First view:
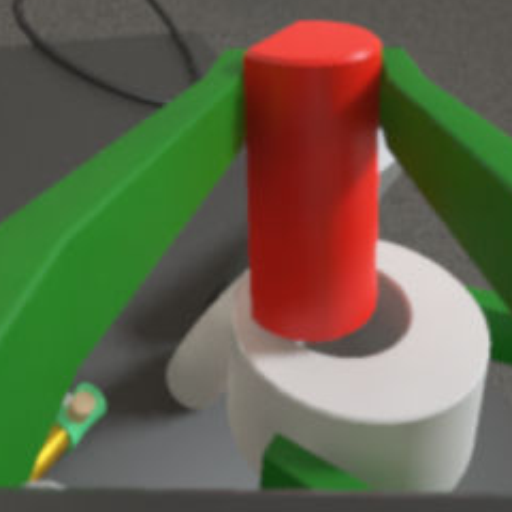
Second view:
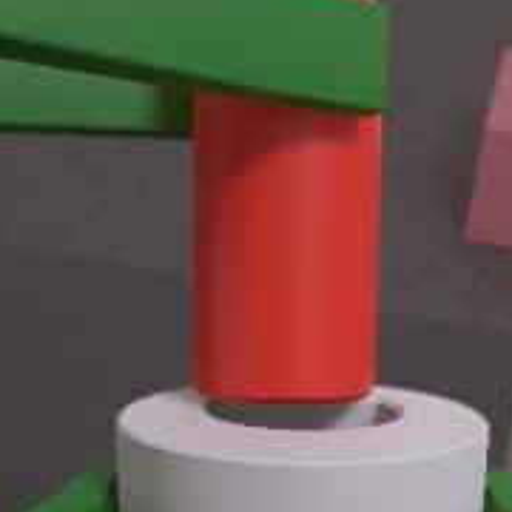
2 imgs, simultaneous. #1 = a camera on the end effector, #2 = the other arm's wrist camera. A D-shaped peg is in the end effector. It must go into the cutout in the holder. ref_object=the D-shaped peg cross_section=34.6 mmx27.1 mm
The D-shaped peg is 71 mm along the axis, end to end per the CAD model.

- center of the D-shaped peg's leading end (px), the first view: (309, 298)
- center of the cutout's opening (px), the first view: (340, 303)
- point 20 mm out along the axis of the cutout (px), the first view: (347, 237)
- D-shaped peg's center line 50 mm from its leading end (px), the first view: (308, 120)
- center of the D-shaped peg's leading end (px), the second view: (283, 394)
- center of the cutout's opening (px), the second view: (303, 407)
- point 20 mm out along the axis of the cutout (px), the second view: (305, 299)
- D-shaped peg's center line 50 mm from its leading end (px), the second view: (287, 127)
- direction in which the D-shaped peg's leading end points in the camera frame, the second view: [-0.02, 0.99, 0.14]
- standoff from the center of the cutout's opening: 1 mm
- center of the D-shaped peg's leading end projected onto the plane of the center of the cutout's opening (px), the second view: (283, 399)
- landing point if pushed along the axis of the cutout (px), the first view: (309, 301)
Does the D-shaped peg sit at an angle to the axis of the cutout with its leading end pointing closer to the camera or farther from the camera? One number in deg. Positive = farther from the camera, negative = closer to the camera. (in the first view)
-2
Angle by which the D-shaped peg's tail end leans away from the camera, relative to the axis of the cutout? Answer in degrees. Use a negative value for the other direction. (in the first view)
2
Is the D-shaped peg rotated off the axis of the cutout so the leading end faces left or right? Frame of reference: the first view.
right
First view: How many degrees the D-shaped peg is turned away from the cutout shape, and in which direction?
4° counterclockwise
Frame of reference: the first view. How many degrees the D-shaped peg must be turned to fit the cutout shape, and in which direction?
4° clockwise
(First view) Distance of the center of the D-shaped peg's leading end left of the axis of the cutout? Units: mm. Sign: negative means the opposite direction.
8
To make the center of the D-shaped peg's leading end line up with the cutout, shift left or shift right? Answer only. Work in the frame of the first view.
right
